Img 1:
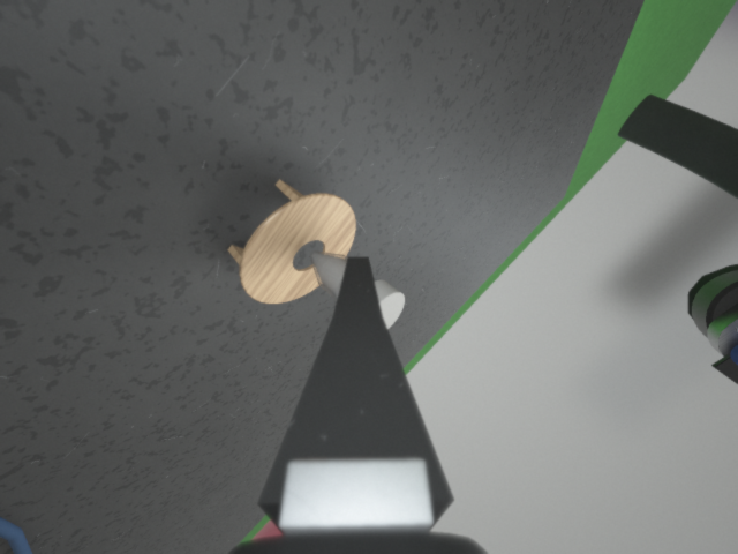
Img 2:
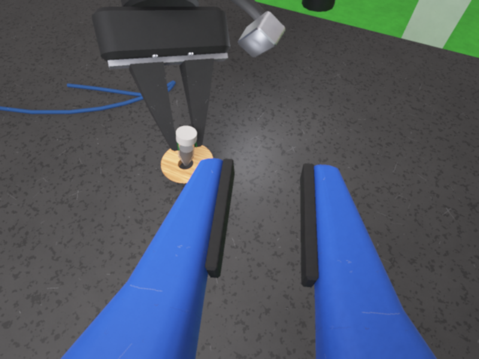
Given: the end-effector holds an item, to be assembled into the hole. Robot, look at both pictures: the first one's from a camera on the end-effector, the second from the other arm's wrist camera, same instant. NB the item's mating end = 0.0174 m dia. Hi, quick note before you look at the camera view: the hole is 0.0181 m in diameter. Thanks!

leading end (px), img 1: (313, 254)
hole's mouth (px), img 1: (309, 256)
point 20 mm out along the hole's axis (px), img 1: (335, 283)
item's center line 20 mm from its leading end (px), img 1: (340, 277)
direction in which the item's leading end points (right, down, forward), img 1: [-0.67, -0.52, 0.54]
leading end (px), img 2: (186, 164)
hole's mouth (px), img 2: (185, 163)
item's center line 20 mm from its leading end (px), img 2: (186, 152)
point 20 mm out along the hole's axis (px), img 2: (182, 151)
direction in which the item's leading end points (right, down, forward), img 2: [-0.15, 0.62, 0.77]
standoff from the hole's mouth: 0.5 mm
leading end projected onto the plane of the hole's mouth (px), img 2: (186, 164)
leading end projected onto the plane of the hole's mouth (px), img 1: (313, 254)

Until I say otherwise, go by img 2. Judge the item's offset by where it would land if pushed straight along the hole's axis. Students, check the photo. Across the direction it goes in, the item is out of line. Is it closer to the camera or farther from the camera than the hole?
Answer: Closer

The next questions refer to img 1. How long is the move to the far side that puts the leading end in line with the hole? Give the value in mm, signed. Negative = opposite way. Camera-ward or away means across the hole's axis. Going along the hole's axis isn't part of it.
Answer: -0.8

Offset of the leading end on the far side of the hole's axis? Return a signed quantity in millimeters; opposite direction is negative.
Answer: 0.8

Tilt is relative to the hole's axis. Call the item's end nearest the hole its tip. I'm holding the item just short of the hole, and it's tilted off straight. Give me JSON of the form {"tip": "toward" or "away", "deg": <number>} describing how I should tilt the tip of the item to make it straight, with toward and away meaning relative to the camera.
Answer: {"tip": "toward", "deg": 7}

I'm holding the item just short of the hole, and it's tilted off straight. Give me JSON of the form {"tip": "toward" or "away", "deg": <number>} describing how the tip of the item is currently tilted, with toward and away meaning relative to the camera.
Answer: {"tip": "away", "deg": 7}

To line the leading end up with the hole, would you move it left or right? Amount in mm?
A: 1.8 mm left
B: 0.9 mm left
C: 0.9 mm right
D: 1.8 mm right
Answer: A
